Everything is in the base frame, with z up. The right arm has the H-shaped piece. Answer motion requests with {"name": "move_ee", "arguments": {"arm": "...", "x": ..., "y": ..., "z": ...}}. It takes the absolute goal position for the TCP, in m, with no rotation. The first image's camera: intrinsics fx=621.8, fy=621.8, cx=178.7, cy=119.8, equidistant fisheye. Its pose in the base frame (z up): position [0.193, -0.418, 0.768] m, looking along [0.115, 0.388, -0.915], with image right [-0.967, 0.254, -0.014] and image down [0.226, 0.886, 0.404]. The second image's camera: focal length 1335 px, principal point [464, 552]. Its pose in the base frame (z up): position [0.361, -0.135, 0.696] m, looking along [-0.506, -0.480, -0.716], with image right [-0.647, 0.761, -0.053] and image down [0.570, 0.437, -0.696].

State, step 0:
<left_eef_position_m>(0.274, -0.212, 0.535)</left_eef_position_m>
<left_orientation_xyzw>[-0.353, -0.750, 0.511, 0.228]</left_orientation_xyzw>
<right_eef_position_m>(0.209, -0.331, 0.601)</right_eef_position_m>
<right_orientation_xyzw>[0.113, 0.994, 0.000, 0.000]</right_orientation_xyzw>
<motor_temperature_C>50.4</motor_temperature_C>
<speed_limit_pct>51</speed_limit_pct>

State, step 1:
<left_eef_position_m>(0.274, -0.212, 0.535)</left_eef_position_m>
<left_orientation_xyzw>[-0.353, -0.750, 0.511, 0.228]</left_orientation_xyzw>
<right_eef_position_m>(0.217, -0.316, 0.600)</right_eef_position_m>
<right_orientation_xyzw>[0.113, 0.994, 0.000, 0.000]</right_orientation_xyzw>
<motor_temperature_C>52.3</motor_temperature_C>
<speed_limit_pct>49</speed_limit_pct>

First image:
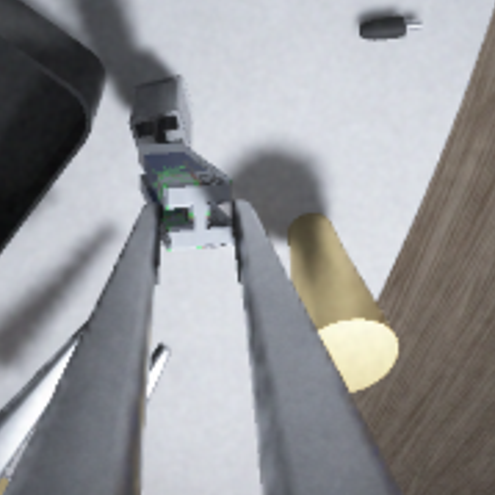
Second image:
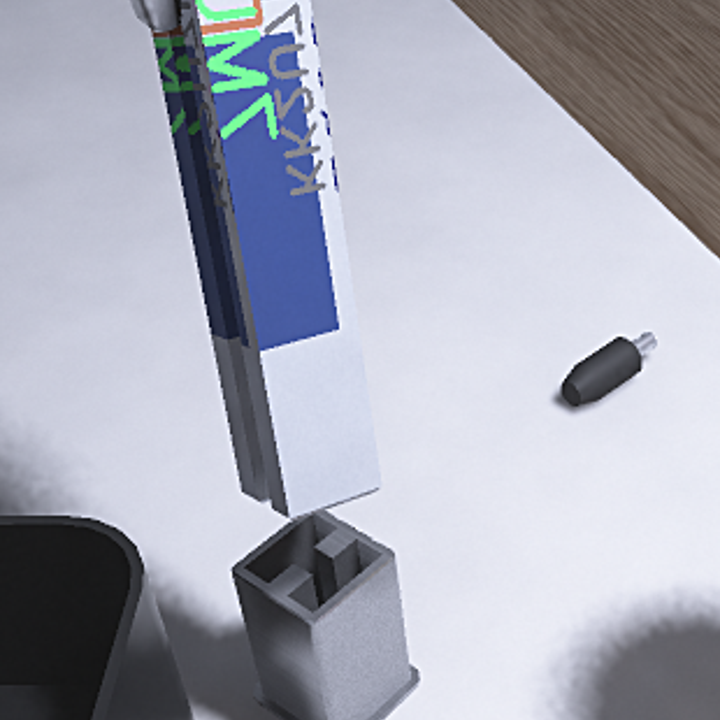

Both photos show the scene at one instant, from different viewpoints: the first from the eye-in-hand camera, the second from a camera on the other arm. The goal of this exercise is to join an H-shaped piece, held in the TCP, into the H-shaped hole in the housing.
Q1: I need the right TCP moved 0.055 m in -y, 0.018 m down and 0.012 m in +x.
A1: {"name": "move_ee", "arguments": {"arm": "right", "x": 0.229, "y": -0.371, "z": 0.582}}
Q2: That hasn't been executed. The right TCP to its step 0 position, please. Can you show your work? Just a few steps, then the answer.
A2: Now at (0.217, -0.316, 0.600)
Move by (-0.008, -0.015, 0.001)
x: 0.217 - 0.008 = 0.209
y: -0.316 - 0.015 = -0.331
z: 0.600 + 0.001 = 0.601
Answer: {"name": "move_ee", "arguments": {"arm": "right", "x": 0.209, "y": -0.331, "z": 0.601}}
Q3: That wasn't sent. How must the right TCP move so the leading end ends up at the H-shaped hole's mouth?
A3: {"name": "move_ee", "arguments": {"arm": "right", "x": 0.217, "y": -0.320, "z": 0.578}}
